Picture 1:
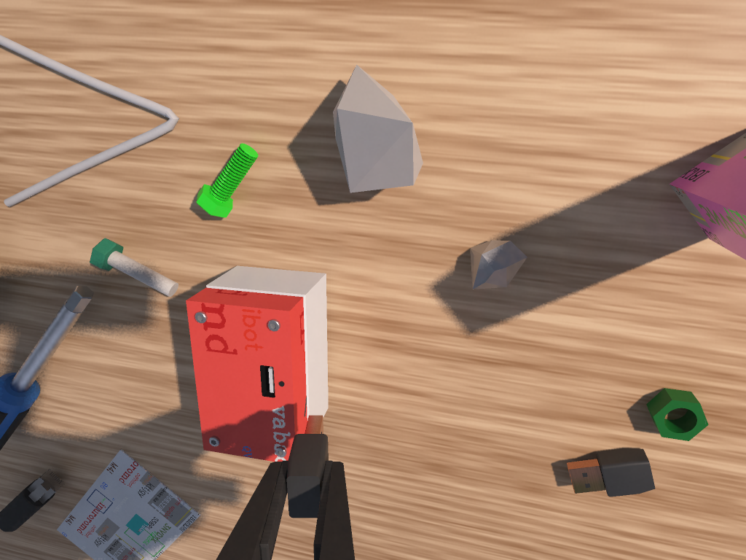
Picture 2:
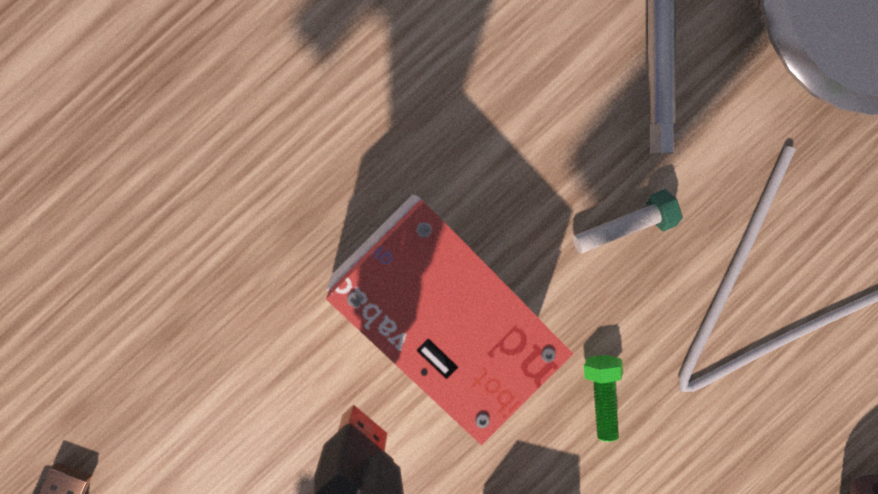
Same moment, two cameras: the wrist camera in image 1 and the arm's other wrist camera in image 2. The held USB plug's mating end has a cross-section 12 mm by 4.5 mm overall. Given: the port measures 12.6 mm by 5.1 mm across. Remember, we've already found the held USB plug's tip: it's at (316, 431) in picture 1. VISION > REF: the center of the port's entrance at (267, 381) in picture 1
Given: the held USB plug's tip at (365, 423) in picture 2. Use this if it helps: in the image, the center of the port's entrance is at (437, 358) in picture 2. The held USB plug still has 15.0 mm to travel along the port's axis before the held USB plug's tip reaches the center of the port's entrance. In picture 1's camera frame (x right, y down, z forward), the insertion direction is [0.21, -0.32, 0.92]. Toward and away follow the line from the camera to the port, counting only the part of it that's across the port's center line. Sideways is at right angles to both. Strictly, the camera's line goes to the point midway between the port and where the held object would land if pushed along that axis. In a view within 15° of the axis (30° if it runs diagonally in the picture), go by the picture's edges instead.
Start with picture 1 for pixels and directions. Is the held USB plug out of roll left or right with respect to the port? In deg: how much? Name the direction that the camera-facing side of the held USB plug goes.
1 degree left

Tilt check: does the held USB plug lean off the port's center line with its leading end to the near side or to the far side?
Far side

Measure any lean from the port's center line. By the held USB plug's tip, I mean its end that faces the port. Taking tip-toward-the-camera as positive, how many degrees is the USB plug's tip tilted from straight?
-8 degrees

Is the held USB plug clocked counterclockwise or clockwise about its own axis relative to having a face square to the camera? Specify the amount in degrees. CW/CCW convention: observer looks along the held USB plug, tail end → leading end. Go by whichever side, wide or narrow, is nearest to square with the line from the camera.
11 degrees counterclockwise

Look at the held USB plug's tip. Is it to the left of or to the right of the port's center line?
Right

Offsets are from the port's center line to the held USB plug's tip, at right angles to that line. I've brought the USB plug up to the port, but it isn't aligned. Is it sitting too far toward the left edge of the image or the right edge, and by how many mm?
The right edge, 22.7 mm

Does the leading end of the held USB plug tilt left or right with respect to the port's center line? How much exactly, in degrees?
9 degrees left

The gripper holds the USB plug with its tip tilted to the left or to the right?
The tip is tilted to the left.

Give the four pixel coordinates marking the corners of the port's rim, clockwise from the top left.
(259, 365), (273, 366), (275, 398), (261, 396)

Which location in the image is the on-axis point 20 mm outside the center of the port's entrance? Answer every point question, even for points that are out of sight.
(241, 414)

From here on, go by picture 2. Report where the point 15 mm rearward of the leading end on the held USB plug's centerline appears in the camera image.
(357, 460)

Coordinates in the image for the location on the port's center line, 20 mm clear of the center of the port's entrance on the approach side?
(446, 383)

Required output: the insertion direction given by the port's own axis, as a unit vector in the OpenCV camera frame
[-0.12, -0.12, 0.98]

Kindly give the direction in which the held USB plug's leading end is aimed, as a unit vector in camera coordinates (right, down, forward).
[0.00, -0.29, 0.96]

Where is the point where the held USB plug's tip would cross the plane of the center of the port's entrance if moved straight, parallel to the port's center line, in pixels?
(365, 401)

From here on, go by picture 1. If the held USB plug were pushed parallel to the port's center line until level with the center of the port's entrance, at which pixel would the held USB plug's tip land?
(330, 405)
